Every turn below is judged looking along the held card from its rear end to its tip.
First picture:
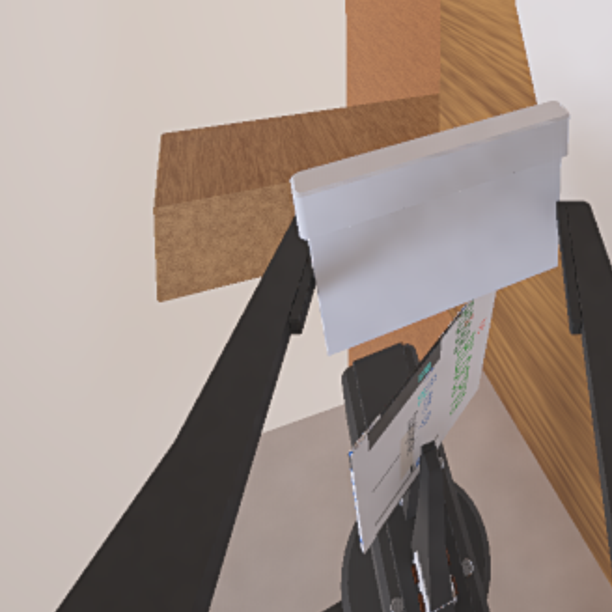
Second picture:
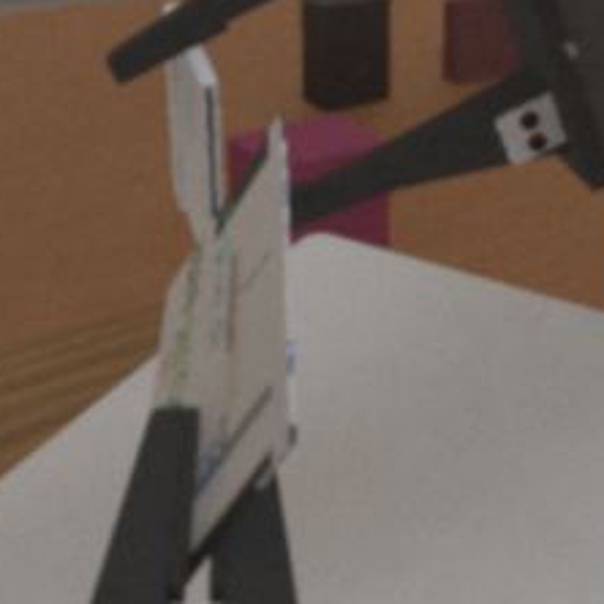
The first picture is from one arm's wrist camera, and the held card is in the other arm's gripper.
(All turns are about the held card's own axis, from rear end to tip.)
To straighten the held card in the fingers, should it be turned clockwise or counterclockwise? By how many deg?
counterclockwise, 30°
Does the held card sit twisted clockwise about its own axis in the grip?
yes
